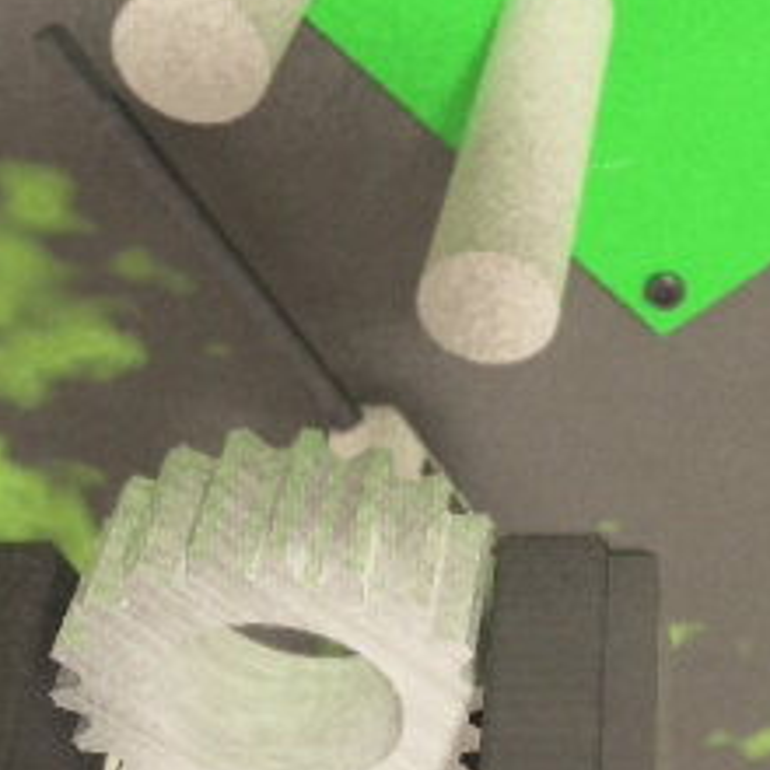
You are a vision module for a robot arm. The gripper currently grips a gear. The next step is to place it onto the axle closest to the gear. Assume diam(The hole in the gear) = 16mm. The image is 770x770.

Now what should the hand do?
Shift the gear 7 mm right and 6 mm away from the camera. Then guide it straight on.
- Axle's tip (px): (487, 308)
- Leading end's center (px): (311, 580)
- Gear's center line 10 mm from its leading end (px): (279, 698)
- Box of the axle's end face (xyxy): [417, 251, 557, 363]
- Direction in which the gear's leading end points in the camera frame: [0.01, -0.61, 0.80]
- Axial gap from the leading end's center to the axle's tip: 41 mm
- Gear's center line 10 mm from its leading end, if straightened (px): (274, 697)
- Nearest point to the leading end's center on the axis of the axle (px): (401, 663)
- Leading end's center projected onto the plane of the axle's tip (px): (419, 232)
